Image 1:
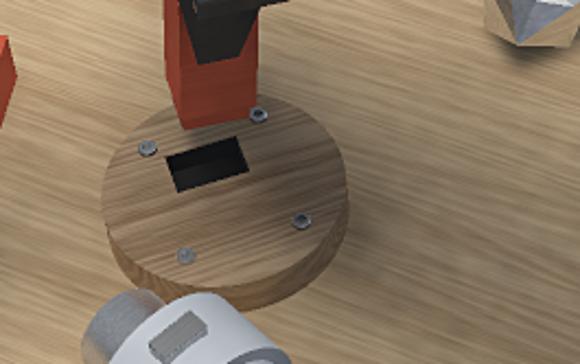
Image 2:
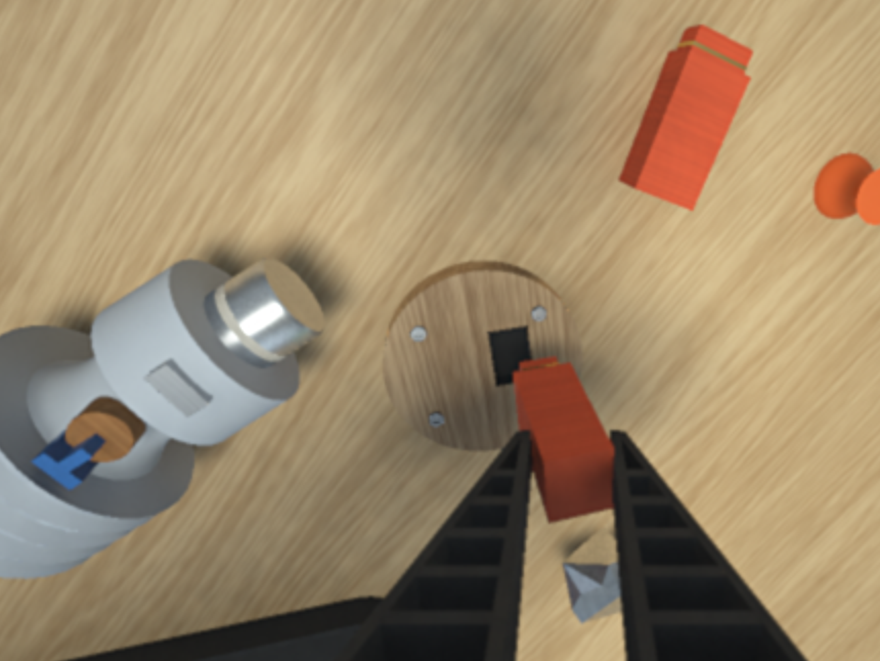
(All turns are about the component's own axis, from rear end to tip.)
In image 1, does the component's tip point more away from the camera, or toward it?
Away
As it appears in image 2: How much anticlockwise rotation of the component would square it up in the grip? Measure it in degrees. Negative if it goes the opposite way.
-2.2
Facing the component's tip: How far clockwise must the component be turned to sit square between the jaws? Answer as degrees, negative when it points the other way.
-2.2
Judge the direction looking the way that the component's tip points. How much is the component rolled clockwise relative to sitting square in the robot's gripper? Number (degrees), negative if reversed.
-2.2
